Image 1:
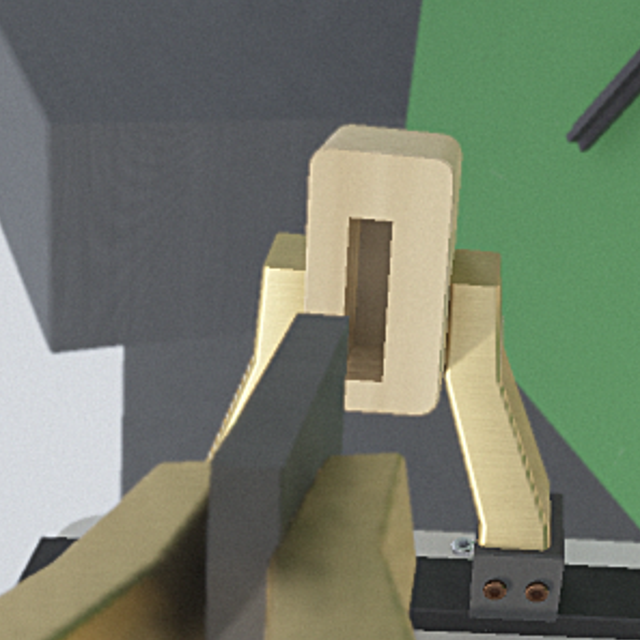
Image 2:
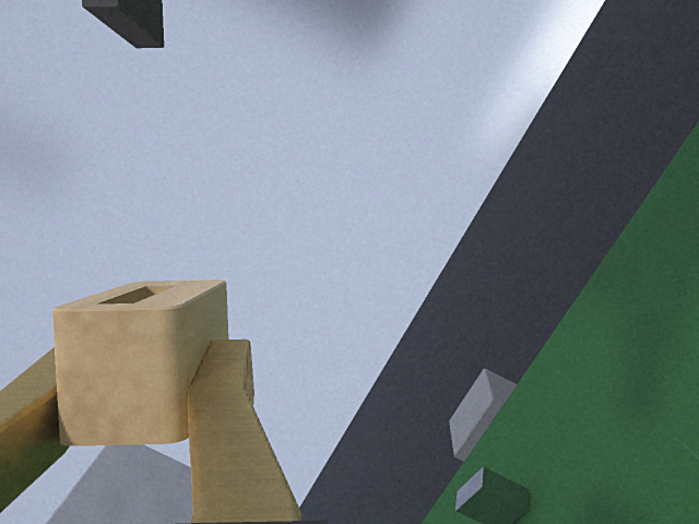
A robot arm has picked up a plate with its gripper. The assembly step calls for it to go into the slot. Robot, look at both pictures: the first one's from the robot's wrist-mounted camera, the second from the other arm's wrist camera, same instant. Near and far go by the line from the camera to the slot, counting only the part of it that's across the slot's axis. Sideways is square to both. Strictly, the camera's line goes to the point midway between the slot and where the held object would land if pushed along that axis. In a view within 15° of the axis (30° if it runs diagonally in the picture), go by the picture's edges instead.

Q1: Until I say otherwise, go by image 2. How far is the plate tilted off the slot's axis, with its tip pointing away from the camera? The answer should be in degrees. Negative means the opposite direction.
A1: 0
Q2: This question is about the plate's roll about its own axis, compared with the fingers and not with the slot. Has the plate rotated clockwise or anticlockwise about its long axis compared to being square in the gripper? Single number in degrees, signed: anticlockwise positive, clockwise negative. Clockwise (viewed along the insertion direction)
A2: -9
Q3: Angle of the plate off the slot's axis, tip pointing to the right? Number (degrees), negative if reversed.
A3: 0
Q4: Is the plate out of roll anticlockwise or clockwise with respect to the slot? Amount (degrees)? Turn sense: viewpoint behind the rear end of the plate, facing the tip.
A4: 0°
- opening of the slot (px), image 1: (366, 301)
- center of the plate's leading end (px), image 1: (318, 416)
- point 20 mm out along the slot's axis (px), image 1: (350, 340)
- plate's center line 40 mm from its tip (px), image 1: (251, 578)
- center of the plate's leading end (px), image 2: (127, 30)
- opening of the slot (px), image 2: (140, 293)
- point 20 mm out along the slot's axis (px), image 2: (135, 190)
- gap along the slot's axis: 49.9 mm
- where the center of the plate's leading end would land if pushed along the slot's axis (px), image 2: (140, 293)
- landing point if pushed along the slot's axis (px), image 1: (366, 301)
